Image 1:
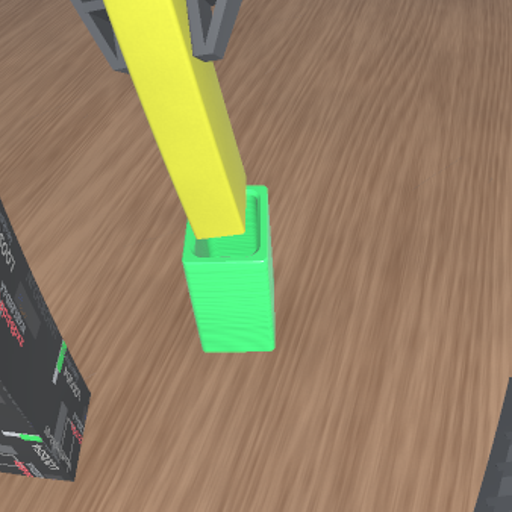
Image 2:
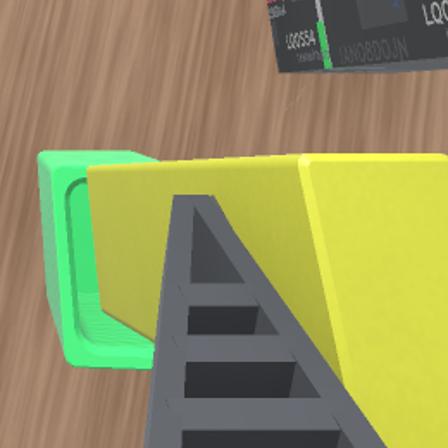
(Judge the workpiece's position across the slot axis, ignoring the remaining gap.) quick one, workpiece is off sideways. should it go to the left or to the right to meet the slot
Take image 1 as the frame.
to the right
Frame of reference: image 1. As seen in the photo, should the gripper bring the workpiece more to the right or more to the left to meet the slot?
It should bring it more to the right.
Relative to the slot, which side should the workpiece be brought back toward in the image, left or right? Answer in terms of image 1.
Right
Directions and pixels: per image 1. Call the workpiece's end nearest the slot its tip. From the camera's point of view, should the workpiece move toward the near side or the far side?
Toward the far side.
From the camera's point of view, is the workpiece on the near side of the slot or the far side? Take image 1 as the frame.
The near side.
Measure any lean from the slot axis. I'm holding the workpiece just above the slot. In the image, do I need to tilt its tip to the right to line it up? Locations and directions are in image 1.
No
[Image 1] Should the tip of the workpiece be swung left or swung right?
It should be swung left.
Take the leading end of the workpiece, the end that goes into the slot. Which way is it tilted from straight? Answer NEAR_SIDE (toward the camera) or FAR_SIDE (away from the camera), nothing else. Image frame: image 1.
FAR_SIDE
